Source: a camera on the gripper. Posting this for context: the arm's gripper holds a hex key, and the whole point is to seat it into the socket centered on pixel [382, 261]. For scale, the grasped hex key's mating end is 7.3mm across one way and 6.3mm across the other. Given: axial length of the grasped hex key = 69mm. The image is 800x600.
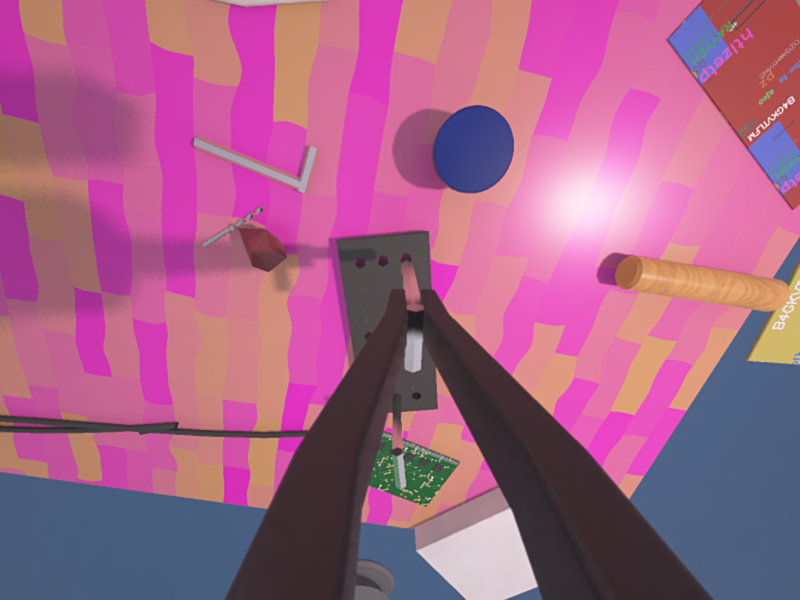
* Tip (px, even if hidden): (407, 266)
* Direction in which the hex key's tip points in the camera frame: [-0.01, -0.40, 0.92]
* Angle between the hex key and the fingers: 1.5°
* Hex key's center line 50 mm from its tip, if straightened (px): (411, 295)
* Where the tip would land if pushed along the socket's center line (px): (405, 255)
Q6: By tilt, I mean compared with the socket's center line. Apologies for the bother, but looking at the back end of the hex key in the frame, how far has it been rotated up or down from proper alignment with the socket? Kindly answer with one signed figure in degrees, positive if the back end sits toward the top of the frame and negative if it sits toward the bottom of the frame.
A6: -2.6°
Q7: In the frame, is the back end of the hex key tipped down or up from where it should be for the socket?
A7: down
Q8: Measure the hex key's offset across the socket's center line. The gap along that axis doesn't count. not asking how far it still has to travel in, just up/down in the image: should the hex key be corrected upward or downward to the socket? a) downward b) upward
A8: a
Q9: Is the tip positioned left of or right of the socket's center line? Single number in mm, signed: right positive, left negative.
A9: 14.6
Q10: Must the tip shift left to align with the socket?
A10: Yes
